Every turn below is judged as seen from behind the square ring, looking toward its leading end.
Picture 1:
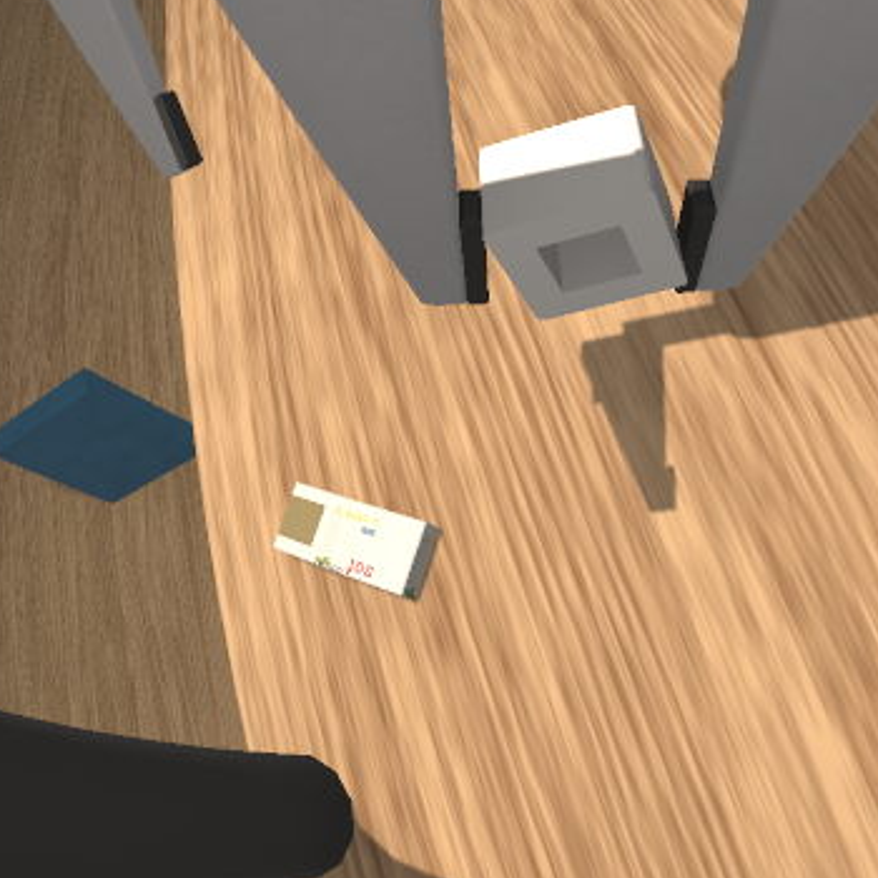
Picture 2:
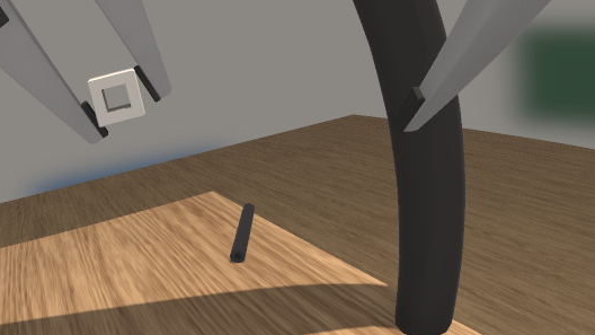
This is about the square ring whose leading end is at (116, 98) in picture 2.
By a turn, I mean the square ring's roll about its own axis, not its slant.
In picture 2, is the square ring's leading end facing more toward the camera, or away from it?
Toward
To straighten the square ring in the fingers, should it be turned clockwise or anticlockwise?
Clockwise
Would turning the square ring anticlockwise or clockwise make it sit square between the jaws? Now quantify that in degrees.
Clockwise, 19.8 degrees
